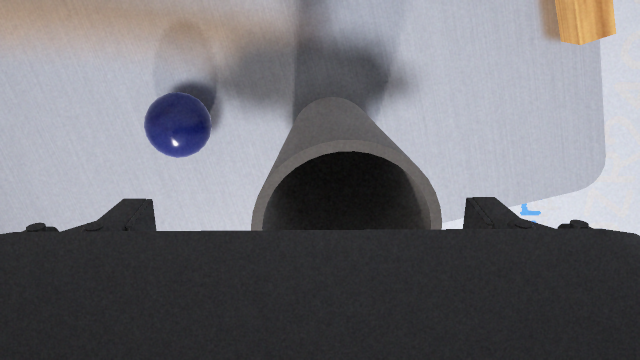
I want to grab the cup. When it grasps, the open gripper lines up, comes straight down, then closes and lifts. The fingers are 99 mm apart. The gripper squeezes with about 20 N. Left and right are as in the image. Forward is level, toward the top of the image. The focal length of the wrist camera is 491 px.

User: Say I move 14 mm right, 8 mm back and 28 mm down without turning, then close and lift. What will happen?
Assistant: It's held firmly, and lifts cleanly.

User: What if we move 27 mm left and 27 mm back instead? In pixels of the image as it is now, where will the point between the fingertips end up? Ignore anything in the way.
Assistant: (231, 288)

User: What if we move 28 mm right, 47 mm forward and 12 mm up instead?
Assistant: (416, 73)

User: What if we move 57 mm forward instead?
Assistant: (309, 32)

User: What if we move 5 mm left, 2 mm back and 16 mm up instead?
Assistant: (294, 246)

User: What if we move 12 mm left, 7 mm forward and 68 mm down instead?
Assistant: (282, 137)

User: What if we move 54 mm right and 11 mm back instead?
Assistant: (472, 245)

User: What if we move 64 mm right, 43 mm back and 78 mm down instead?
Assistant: (438, 227)

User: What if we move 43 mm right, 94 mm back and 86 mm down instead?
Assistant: (389, 304)
